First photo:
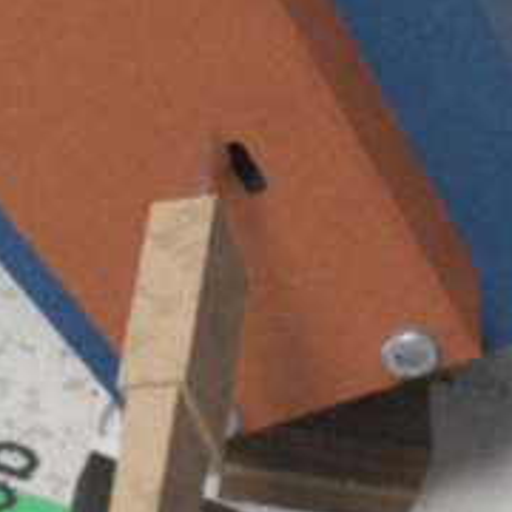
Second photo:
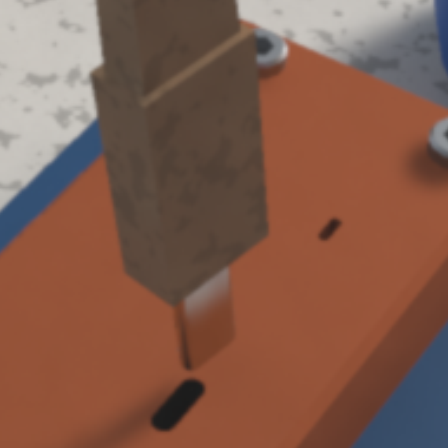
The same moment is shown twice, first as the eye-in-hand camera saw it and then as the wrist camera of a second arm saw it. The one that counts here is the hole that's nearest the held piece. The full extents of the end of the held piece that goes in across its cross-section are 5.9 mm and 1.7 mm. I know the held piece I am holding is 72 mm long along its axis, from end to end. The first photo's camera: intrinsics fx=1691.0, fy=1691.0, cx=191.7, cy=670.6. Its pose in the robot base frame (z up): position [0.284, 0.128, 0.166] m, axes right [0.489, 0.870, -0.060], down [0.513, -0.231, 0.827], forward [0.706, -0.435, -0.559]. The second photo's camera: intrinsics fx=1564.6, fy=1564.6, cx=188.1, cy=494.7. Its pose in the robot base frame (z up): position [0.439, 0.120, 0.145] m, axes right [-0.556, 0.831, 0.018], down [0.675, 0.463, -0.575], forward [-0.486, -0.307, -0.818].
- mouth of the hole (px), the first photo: (244, 168)
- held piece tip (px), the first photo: (217, 148)
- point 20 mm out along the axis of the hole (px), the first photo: (234, 325)
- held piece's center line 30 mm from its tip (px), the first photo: (171, 419)
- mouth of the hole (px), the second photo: (178, 404)
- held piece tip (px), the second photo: (208, 350)
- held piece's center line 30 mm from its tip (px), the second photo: (173, 56)
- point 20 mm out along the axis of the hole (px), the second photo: (181, 234)
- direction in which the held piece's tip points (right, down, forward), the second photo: [0.09, 0.59, 0.80]
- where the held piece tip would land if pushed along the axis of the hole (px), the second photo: (207, 368)
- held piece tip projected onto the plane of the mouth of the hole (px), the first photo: (219, 130)

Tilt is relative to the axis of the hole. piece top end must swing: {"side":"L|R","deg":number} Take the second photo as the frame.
{"side":"R","deg":6.2}

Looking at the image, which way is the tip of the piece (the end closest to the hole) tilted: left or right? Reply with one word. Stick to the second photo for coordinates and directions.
right

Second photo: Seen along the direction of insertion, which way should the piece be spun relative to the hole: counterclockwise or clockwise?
It should be spun counterclockwise.

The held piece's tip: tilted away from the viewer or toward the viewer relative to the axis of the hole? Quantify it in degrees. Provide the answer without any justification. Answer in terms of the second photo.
toward, 1.3°

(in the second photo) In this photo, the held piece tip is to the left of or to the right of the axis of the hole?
right

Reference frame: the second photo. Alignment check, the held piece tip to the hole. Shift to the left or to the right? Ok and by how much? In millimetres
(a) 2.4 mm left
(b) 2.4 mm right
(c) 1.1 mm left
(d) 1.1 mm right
a

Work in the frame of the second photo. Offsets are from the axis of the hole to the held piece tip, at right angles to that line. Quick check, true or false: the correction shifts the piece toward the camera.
True

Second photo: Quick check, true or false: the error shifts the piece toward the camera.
False

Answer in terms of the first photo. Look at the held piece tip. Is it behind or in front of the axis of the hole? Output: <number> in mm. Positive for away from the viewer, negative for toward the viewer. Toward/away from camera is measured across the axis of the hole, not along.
-3.9

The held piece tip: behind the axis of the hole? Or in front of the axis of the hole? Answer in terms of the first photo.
in front
